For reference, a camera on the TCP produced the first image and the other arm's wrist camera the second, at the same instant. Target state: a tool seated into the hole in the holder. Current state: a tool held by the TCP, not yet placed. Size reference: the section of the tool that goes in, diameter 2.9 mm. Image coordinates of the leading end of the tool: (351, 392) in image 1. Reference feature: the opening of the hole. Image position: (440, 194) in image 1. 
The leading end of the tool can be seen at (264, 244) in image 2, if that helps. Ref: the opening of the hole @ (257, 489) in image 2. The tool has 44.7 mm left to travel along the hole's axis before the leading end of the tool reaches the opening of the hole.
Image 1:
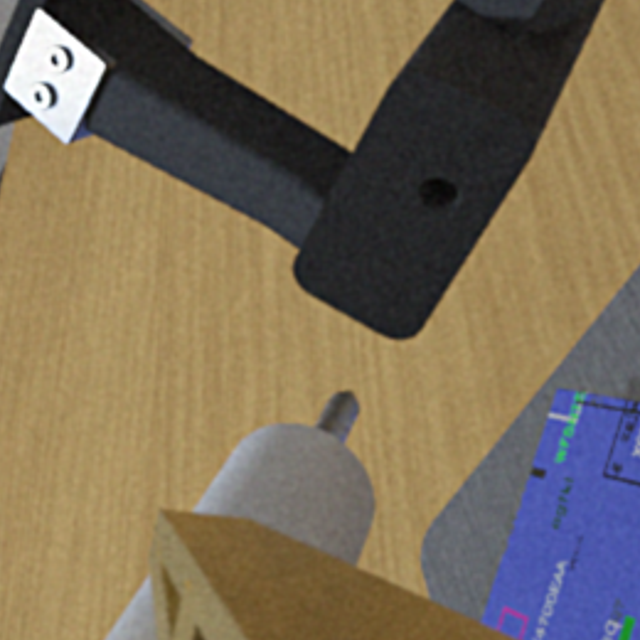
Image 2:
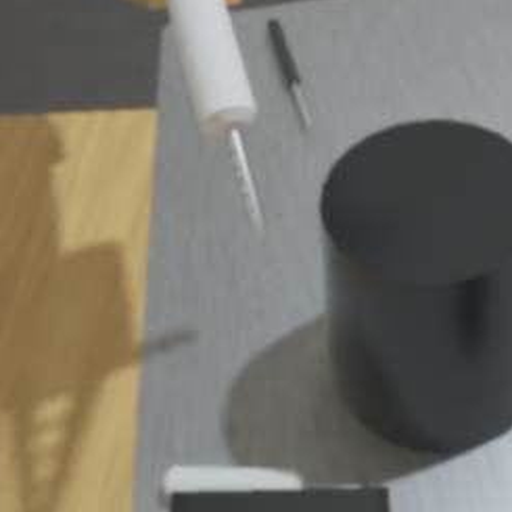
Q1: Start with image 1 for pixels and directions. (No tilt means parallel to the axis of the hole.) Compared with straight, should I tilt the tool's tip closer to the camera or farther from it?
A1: Closer to the camera.

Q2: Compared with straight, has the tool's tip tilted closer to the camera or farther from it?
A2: Farther from the camera.
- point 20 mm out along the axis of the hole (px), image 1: (398, 267)
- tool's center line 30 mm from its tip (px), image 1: (291, 507)
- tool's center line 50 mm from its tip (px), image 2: (201, 23)
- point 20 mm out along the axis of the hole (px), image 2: (259, 373)
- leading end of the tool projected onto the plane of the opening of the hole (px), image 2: (261, 489)
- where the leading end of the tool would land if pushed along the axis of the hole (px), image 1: (453, 204)

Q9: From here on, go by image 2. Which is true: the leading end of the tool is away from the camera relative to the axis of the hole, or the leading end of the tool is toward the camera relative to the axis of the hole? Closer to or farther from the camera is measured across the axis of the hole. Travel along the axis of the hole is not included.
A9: away

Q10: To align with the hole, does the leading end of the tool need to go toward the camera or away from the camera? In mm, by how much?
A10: toward, 2 mm
